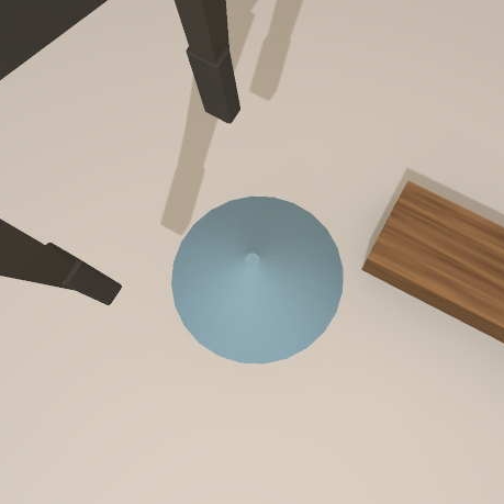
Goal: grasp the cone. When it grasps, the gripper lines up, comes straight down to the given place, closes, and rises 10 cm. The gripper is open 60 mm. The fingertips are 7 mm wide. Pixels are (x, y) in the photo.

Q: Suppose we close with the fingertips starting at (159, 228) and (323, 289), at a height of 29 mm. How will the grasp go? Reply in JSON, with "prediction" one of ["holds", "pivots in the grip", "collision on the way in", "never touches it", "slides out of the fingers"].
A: {"prediction": "never touches it"}
